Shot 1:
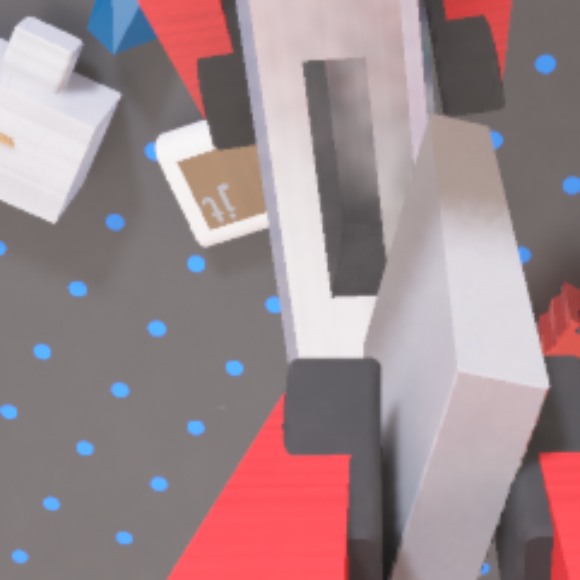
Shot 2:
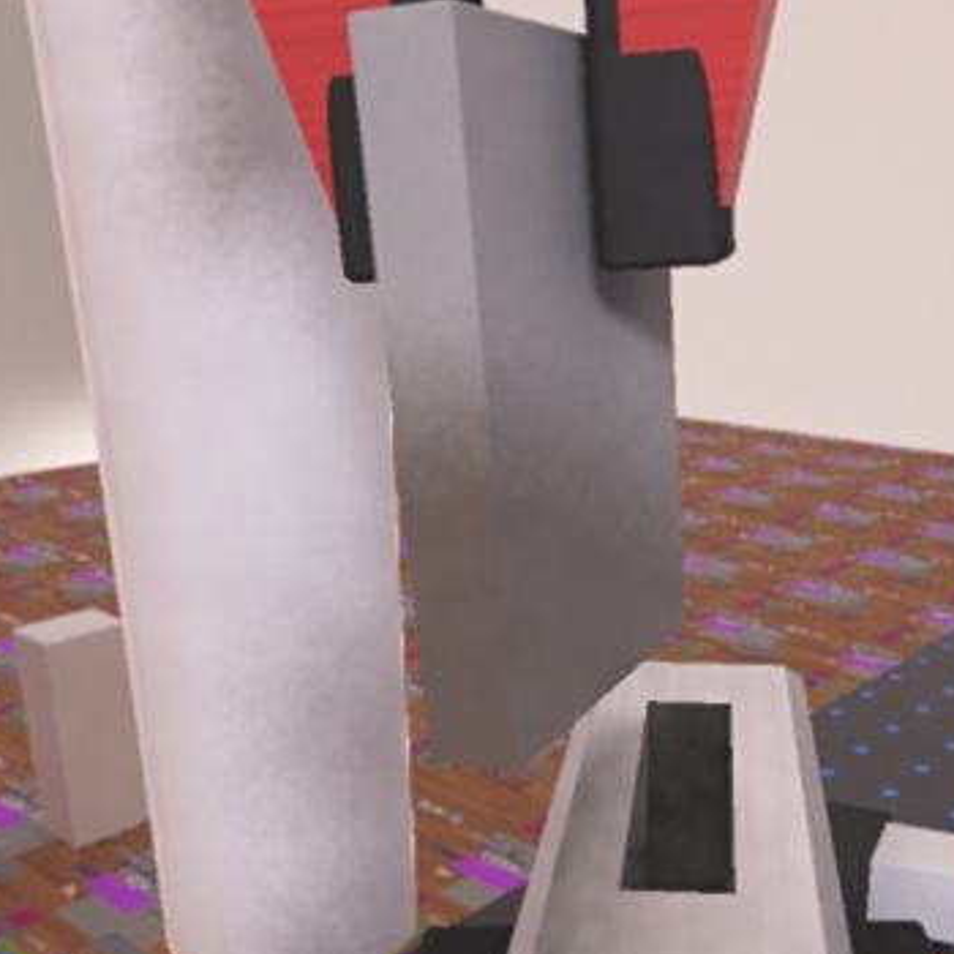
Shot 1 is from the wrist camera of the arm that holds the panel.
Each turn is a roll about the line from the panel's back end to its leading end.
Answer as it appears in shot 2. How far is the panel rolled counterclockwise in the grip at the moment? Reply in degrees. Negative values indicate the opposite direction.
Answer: -14

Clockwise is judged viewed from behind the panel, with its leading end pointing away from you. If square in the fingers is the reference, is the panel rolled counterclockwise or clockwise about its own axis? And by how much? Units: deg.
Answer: clockwise, 14 degrees

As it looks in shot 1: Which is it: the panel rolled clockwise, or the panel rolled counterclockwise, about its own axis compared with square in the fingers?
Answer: clockwise
